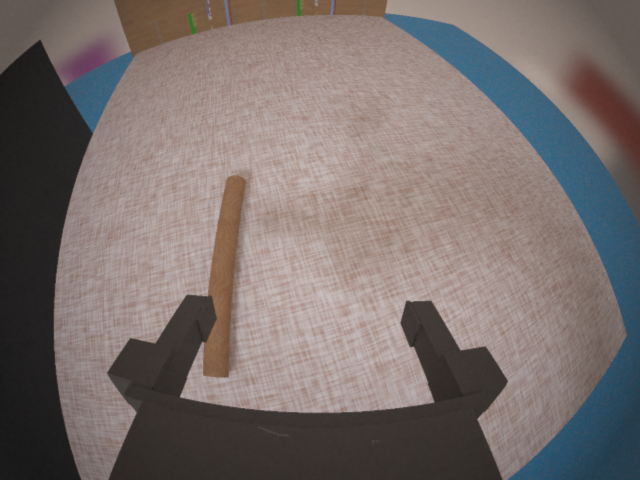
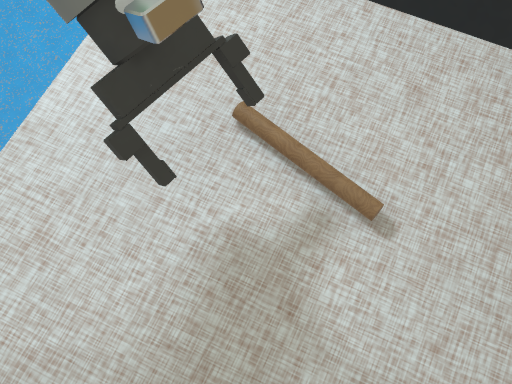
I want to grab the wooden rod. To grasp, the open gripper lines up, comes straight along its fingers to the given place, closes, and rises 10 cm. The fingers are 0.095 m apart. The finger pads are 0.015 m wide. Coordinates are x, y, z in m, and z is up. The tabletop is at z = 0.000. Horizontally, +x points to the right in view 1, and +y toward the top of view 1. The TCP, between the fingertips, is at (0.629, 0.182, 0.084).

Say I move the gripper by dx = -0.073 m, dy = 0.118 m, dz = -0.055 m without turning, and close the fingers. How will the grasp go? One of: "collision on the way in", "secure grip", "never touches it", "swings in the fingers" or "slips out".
never touches it

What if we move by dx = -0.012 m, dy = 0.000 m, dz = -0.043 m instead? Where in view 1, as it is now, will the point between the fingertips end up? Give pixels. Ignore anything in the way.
(289, 324)

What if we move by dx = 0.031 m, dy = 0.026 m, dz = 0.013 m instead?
(374, 253)

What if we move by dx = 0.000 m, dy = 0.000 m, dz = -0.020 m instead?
(308, 319)

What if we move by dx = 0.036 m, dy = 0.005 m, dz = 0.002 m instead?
(382, 301)

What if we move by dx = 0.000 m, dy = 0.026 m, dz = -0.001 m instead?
(309, 264)

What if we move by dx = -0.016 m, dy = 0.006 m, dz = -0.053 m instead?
(285, 317)
